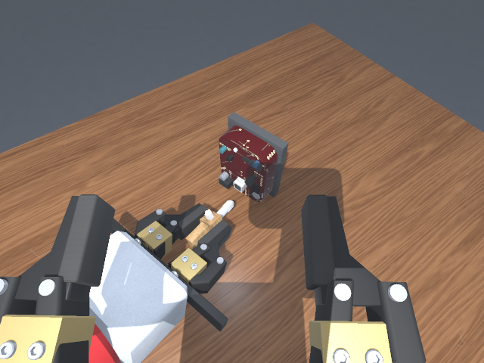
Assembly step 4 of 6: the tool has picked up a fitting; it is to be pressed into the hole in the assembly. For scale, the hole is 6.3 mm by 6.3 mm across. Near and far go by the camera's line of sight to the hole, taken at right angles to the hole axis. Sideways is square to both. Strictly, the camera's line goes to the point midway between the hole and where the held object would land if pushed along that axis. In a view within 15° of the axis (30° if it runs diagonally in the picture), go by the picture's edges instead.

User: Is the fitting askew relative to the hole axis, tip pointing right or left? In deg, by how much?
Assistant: 1° right

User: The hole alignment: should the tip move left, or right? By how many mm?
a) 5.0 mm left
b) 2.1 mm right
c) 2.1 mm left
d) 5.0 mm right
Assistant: a

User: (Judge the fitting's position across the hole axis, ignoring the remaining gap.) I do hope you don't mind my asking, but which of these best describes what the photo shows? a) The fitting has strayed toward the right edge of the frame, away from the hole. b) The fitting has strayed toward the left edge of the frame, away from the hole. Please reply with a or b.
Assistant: a

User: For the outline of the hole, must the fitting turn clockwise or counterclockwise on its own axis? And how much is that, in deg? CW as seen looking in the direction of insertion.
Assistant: Can't tell exactly from this view: somewhere between 75° clockwise and 5° clockwise. A closer look or another angle would help.

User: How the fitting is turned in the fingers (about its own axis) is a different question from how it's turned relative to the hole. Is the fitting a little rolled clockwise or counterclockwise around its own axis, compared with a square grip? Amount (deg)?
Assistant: Hard to tell from this view: somewhere between 38° clockwise and 32° counterclockwise. A closer look or another angle would help.

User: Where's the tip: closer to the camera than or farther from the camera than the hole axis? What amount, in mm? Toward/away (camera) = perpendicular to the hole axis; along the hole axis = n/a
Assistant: 1.5 mm farther

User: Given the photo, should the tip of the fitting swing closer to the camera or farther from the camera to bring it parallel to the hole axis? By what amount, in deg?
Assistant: 1° closer

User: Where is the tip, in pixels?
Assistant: (232, 201)

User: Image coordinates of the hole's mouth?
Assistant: (237, 187)

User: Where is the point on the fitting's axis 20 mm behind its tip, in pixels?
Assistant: (216, 218)

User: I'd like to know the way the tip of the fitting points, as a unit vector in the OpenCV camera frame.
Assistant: [0.62, -0.64, 0.45]

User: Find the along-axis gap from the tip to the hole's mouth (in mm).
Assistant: 12.2

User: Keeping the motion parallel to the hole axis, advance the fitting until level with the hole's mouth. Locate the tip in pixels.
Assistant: (241, 191)

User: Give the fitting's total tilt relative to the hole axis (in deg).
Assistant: 1
